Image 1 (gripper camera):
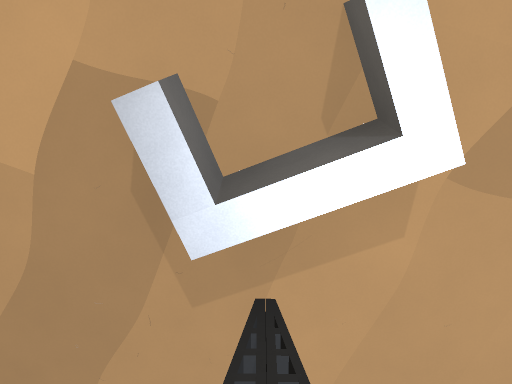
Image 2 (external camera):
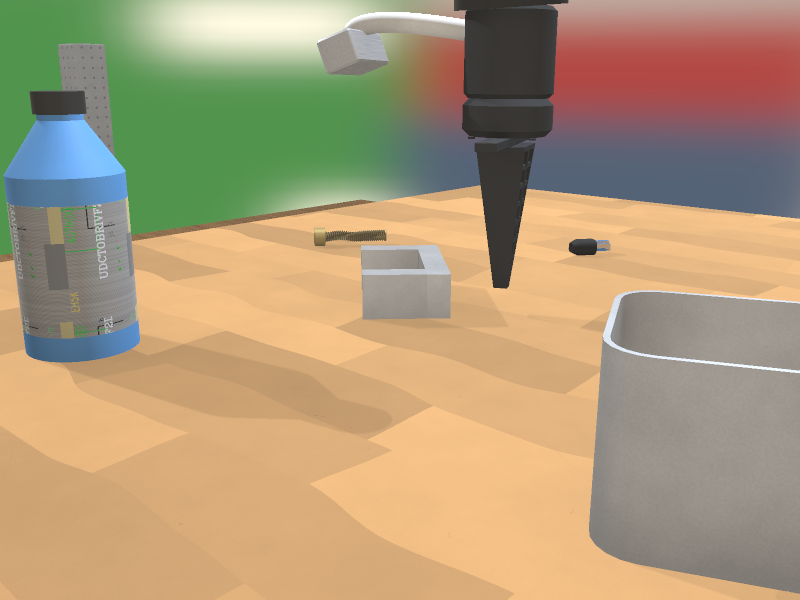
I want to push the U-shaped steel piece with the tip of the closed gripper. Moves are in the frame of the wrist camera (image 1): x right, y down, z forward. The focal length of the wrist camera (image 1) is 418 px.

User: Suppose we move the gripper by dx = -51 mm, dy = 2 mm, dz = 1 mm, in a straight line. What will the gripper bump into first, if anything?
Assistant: Nothing
